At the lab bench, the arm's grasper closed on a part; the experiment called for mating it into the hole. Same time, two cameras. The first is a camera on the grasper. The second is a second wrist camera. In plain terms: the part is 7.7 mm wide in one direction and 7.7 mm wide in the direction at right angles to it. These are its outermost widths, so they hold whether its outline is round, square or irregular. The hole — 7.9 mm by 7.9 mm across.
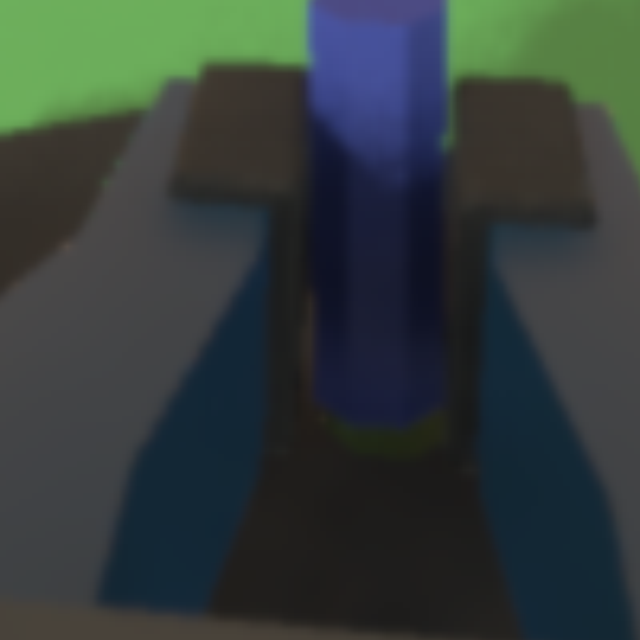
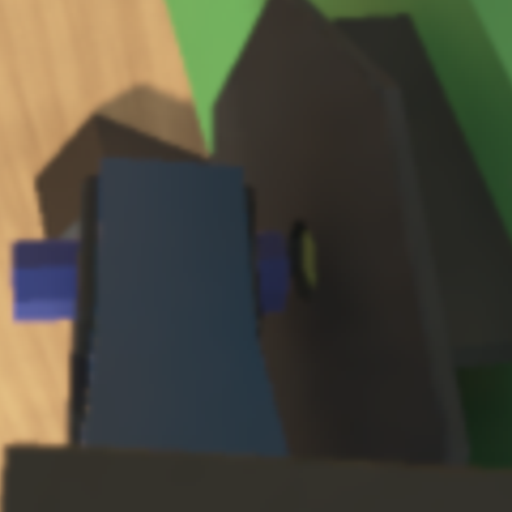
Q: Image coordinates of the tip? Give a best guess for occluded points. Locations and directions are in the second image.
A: x=278, y=270

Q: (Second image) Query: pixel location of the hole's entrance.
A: x=301, y=260

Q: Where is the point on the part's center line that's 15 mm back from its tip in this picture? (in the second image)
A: x=126, y=276

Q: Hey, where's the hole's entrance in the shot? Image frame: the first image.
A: x=387, y=409

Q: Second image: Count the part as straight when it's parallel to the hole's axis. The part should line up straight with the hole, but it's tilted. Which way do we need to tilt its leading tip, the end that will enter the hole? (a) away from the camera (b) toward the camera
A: a

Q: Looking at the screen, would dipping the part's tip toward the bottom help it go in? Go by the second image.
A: No

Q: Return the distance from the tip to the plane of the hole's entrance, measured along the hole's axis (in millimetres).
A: 2.4 mm

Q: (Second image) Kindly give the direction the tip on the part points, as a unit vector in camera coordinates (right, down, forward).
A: [1.00, -0.04, 0.06]

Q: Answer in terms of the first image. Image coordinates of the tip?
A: x=378, y=385

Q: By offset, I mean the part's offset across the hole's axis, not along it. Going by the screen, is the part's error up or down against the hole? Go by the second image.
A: The error is down on the screen.

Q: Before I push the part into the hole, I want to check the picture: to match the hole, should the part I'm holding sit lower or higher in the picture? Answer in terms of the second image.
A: higher

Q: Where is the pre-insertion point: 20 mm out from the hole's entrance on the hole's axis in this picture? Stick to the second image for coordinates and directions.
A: x=101, y=278

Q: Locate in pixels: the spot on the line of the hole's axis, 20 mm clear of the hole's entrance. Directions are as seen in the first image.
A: x=396, y=137

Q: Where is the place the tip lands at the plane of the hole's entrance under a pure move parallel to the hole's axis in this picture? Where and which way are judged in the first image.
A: x=377, y=415

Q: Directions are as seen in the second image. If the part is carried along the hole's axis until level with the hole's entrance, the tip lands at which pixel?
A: x=301, y=268
